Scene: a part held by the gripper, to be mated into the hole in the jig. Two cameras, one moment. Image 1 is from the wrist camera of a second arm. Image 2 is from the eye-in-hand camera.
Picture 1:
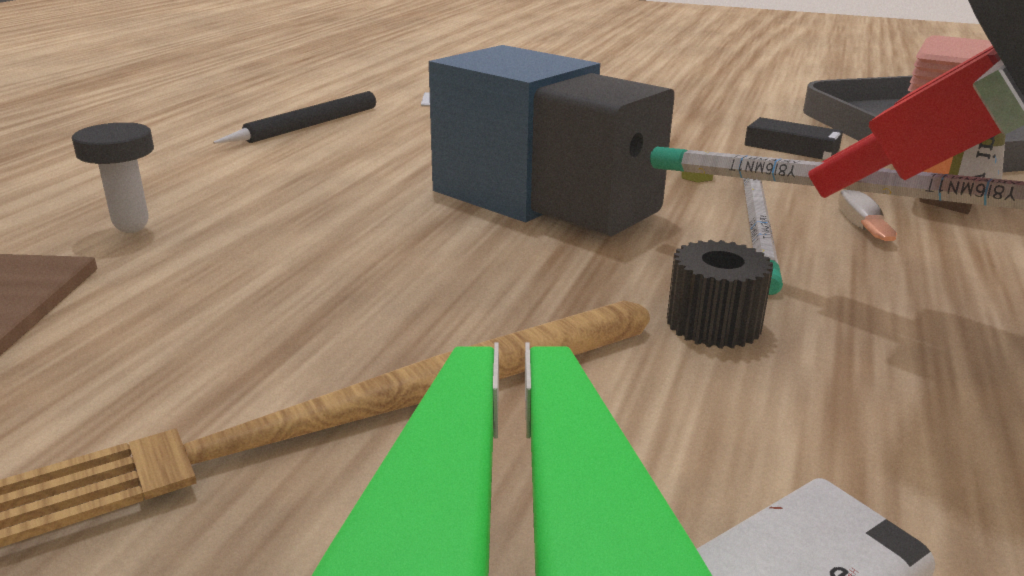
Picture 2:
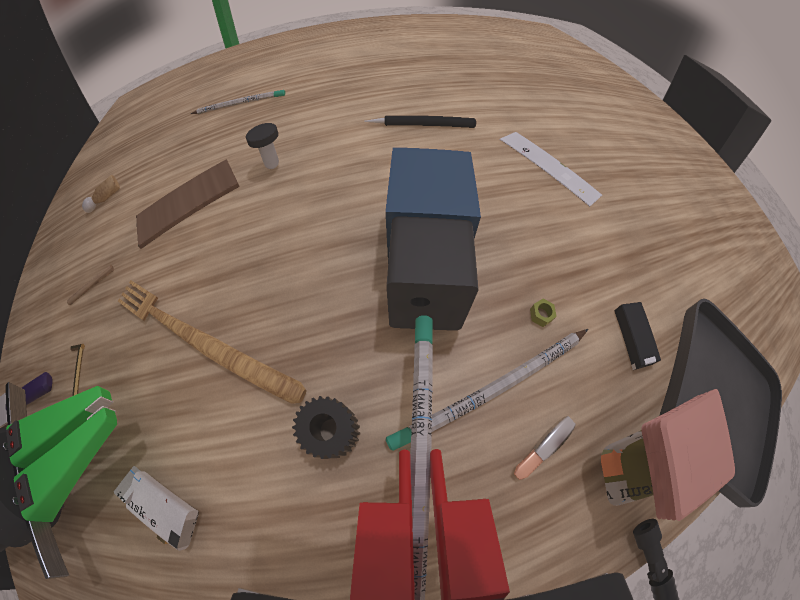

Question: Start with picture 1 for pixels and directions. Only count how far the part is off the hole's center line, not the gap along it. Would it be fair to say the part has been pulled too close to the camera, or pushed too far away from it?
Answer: pushed
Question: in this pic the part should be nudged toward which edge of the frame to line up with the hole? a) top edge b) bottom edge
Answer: a
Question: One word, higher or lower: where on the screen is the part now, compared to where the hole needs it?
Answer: lower
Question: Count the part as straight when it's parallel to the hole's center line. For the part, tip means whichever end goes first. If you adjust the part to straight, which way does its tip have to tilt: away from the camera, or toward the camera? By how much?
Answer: Toward the camera, 3 degrees
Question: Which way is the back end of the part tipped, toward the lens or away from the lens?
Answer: Toward the lens
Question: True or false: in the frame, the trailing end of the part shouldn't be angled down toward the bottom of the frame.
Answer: False
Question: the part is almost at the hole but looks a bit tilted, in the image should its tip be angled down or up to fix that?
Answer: its tip should be angled up.
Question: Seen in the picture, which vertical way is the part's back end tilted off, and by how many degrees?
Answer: Up, 7°
